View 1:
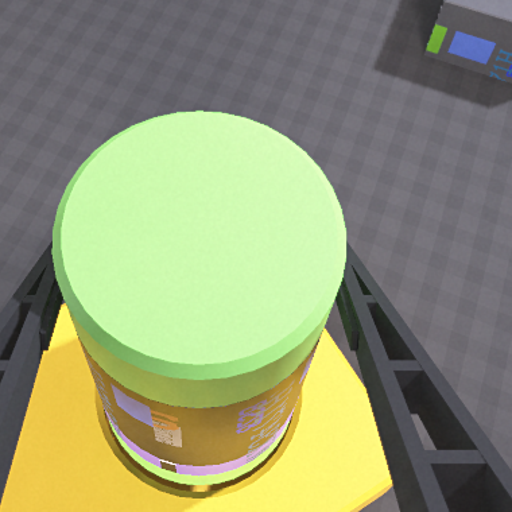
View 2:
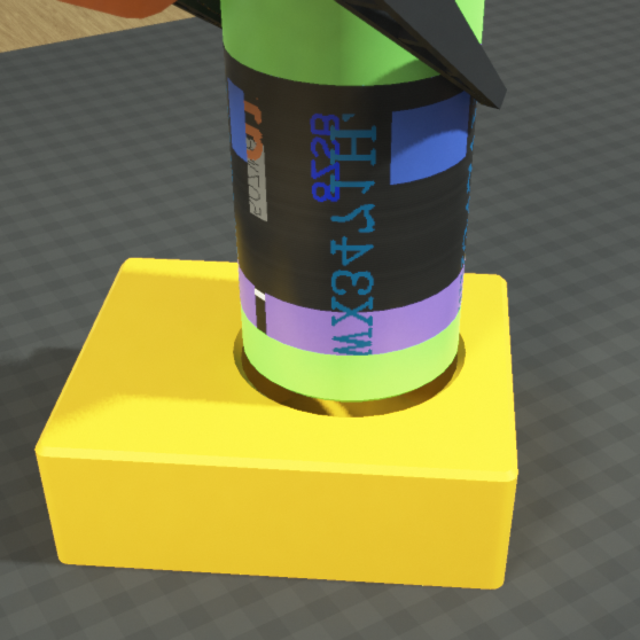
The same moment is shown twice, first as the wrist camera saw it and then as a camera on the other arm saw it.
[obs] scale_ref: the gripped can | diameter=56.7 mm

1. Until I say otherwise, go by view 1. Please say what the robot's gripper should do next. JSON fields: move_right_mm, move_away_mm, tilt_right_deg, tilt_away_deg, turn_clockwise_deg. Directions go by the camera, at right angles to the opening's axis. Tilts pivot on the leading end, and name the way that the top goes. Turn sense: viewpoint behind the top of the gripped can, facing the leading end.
{"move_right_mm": -0.2, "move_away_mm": -0.3, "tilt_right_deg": 0, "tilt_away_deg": 0, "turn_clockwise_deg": 0}
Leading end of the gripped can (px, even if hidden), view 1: [199, 381]
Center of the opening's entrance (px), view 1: [198, 383]
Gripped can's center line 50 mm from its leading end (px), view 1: [199, 320]
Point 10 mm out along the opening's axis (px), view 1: [198, 373]
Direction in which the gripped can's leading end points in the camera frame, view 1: [0.00, 0.58, 0.81]
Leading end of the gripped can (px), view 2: [350, 343]
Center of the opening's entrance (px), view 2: [349, 347]
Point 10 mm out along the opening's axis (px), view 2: [349, 315]
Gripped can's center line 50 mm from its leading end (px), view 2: [351, 166]
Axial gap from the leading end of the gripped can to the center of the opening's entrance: 1 mm
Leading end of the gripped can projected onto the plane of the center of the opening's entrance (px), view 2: [350, 346]
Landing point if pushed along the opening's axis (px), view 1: [199, 382]
